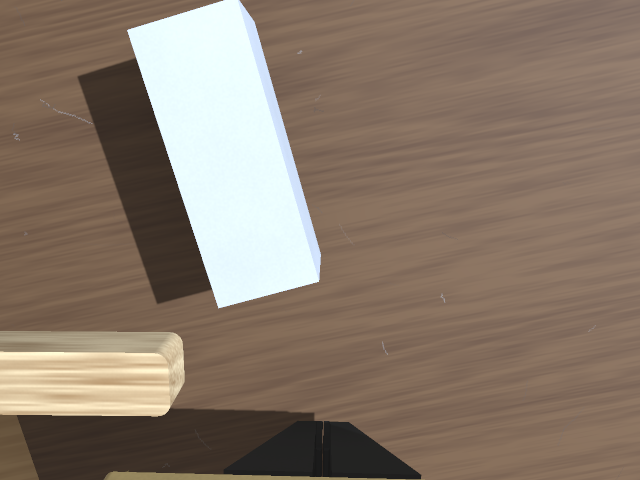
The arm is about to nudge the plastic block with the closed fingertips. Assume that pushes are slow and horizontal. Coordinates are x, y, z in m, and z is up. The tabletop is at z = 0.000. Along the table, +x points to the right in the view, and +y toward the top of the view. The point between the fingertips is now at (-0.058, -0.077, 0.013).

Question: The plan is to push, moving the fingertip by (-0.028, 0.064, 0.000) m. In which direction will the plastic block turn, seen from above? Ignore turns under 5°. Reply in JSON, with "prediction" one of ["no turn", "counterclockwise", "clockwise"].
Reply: {"prediction": "clockwise"}

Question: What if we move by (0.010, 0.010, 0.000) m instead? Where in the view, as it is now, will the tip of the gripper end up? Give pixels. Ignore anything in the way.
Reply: (353, 406)

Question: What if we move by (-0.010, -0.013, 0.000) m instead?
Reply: (291, 469)
